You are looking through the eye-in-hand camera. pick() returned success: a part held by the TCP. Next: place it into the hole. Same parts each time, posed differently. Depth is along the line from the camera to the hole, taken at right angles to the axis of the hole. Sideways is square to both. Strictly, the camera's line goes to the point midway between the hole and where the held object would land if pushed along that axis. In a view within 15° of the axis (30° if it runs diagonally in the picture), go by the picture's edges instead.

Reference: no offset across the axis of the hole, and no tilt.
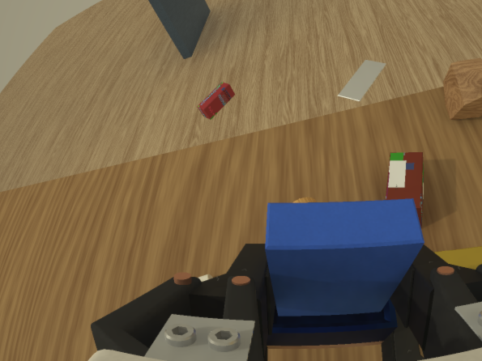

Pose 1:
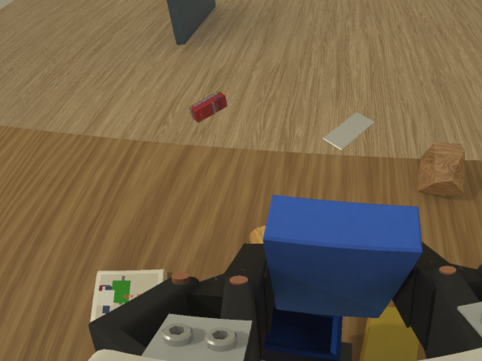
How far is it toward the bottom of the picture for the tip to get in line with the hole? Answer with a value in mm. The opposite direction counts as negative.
1.9
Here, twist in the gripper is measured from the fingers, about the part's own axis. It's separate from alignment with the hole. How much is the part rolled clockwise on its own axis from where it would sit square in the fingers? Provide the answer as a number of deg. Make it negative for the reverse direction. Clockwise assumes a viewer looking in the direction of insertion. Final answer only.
8
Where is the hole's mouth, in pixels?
(289, 326)

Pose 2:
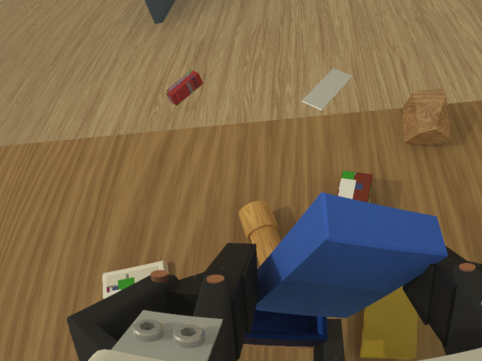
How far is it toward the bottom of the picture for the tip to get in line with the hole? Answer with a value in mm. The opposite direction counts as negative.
-1.8
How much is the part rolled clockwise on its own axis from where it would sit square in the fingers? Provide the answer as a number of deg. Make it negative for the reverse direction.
-1
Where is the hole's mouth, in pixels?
(272, 312)

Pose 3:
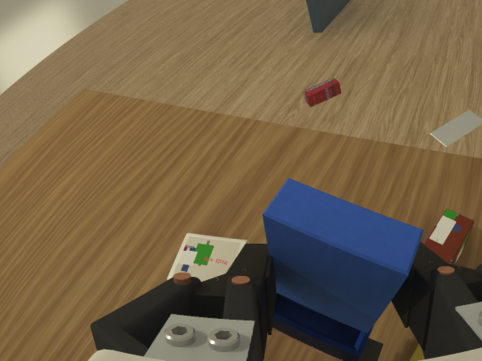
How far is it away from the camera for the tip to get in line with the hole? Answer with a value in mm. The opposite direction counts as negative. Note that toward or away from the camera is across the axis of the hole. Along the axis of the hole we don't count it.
2.7
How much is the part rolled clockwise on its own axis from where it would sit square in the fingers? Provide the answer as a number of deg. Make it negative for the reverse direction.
28
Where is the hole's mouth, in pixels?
(320, 309)

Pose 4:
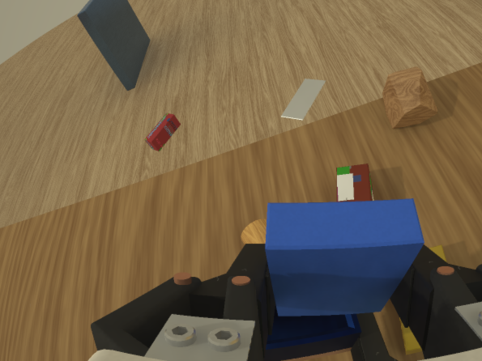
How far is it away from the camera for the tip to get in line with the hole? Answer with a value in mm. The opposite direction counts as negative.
-4.8
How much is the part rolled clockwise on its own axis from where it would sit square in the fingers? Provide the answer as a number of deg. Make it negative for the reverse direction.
0
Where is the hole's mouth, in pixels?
(292, 315)

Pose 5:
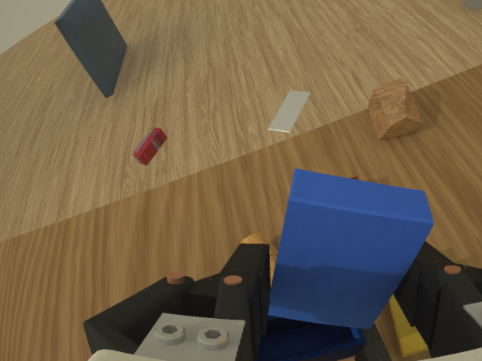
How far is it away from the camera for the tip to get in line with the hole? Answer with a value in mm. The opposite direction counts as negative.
-2.0
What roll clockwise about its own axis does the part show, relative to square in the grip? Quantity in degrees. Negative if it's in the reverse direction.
6
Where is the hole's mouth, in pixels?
(301, 330)

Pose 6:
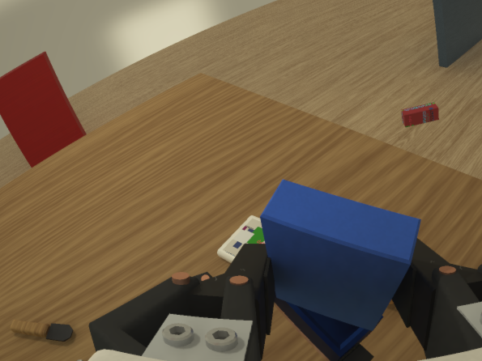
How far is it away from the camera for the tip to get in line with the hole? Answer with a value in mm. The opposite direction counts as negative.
8.1
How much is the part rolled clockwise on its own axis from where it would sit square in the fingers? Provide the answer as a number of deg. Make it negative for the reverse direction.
24
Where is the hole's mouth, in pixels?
(321, 297)

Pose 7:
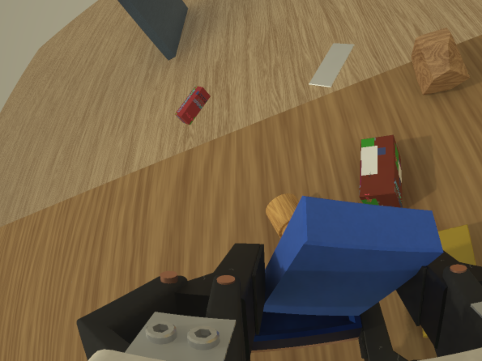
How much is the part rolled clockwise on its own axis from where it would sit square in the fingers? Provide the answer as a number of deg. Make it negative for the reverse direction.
0
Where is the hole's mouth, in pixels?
(292, 306)
